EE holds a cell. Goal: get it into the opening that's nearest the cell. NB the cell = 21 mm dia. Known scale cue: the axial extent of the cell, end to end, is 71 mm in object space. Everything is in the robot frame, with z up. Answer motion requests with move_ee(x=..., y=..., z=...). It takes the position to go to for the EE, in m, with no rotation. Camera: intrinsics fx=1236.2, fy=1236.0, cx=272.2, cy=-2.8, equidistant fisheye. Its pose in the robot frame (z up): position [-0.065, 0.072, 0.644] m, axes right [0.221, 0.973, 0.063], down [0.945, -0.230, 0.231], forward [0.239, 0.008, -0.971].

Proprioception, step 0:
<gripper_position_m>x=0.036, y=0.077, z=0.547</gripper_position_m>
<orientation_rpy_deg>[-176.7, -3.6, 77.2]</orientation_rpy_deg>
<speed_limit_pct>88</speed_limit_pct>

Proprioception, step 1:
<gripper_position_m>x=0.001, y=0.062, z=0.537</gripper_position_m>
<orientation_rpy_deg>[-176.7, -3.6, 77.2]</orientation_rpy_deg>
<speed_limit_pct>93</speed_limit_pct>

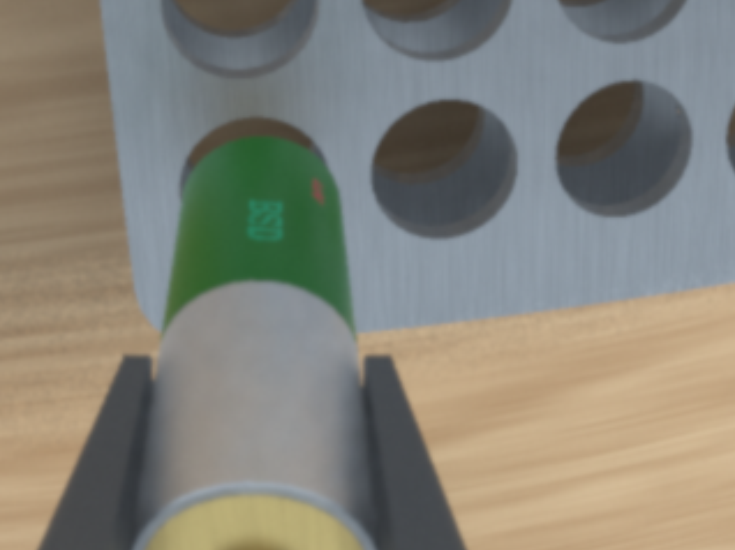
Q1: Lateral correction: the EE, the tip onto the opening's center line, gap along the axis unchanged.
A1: move_ee(x=0.006, y=0.061, z=0.537)
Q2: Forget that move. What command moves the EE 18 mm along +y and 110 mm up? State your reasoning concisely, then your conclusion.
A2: Now at x=0.001, y=0.062, z=0.537
Move by x=0.000, y=0.018, z=0.110
x: 0.001 + 0.000 = 0.001
y: 0.062 + 0.018 = 0.080
z: 0.537 + 0.110 = 0.647
Answer: move_ee(x=0.001, y=0.080, z=0.647)
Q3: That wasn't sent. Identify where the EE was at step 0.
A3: x=0.036, y=0.077, z=0.547
